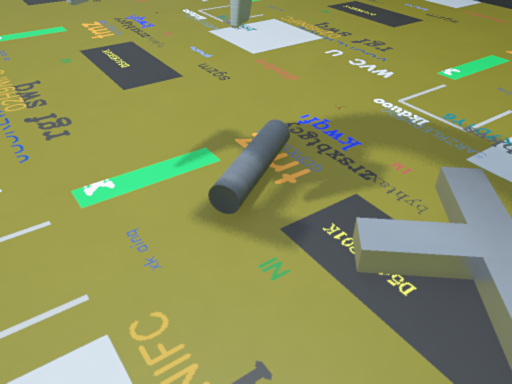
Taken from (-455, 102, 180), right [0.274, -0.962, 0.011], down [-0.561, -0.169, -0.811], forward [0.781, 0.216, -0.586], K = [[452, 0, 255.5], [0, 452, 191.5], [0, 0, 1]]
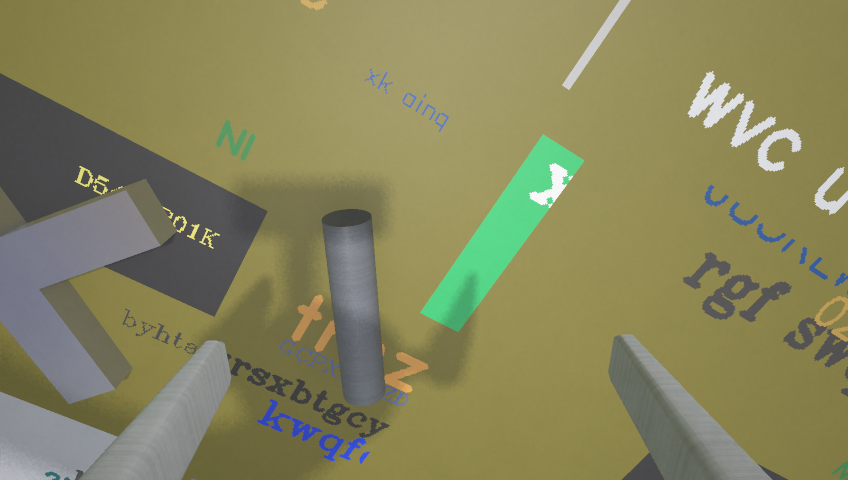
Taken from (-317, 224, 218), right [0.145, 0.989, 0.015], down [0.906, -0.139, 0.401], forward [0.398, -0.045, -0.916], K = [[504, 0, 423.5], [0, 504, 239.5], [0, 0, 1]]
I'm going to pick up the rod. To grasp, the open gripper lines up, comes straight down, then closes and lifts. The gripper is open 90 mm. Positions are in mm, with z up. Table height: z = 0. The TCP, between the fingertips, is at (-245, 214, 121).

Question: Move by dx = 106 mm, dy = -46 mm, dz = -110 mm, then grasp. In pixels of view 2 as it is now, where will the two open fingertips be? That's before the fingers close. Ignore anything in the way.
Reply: (275, 406) and (448, 403)

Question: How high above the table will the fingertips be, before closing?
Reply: 11 mm

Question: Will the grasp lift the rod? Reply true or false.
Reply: false
